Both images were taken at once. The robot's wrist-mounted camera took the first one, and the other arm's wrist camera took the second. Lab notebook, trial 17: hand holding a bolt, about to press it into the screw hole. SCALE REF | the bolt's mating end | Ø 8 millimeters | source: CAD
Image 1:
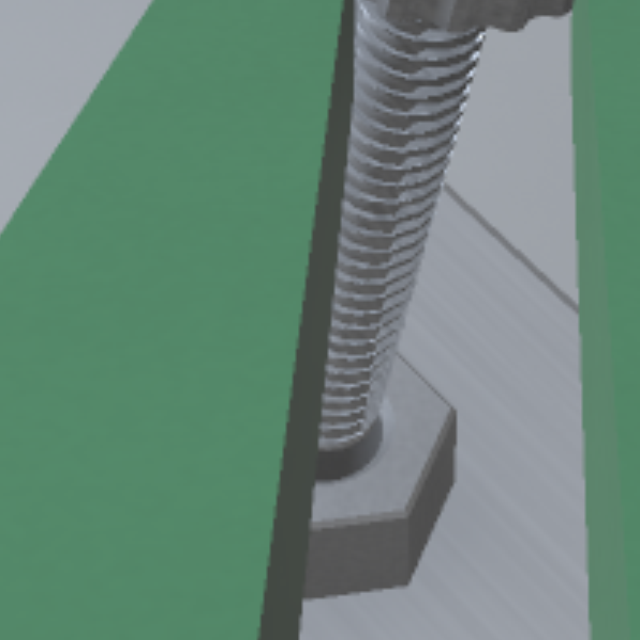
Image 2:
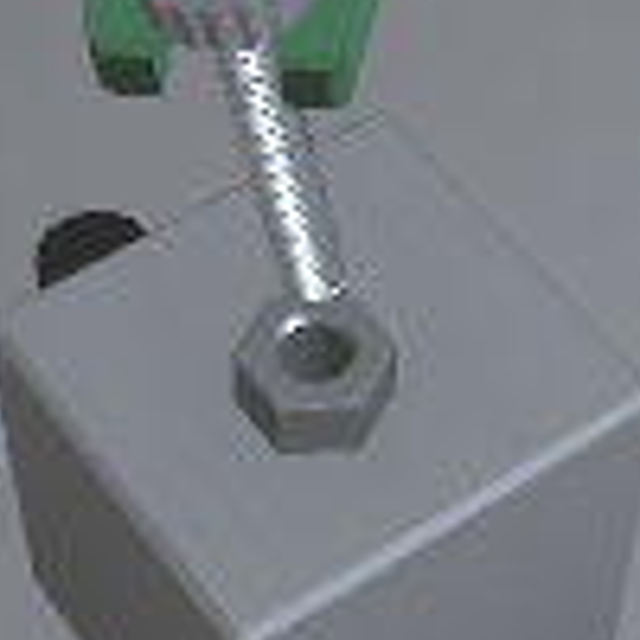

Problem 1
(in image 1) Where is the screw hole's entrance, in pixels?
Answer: [322, 424]

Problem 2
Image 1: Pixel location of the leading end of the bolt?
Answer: [321, 406]

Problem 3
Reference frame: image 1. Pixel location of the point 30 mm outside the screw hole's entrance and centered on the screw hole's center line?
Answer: [314, 150]

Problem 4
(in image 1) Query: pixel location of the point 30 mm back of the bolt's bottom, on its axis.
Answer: [394, 119]

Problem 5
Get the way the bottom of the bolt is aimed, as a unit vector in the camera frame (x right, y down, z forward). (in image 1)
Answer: [-0.19, 0.68, 0.71]

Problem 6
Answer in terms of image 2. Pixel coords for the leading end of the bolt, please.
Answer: [314, 278]

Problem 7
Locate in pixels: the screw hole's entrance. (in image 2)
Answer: [314, 348]

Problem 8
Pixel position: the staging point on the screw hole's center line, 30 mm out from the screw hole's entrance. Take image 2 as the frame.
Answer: [311, 181]

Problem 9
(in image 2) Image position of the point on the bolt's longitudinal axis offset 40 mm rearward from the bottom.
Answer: [247, 38]

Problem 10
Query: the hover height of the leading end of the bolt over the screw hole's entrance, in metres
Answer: 0.008 m

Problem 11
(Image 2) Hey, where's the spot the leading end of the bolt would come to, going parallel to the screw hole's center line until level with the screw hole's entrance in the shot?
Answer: [315, 320]

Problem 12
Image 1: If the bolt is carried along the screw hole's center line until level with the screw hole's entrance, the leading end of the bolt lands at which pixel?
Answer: [323, 473]

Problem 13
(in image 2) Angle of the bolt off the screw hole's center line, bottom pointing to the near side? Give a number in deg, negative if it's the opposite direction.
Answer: 1

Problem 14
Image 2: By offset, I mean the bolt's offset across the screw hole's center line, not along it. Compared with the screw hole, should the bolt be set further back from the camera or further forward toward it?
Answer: Further forward

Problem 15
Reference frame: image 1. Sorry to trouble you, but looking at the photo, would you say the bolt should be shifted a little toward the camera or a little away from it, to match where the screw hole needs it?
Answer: away

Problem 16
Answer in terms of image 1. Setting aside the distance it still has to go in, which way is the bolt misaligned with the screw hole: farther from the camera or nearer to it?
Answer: Nearer
